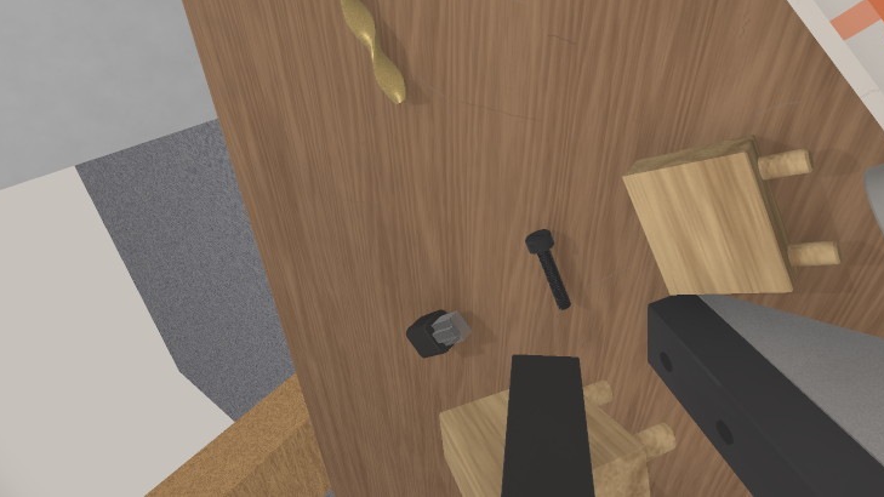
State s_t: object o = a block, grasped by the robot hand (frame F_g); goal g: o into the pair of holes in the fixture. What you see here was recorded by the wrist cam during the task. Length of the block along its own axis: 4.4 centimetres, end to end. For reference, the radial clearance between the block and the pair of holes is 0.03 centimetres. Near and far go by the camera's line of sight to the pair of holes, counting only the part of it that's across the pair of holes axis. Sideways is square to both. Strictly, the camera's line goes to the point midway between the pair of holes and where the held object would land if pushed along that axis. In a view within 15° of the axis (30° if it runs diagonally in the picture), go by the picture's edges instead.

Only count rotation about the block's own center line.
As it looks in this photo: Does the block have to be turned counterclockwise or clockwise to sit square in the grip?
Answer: Clockwise
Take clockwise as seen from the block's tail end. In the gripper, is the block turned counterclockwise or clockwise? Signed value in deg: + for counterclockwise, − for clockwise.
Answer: 21.2
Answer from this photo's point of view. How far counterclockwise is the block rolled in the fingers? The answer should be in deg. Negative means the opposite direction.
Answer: 21.2
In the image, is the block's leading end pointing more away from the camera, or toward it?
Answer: Away
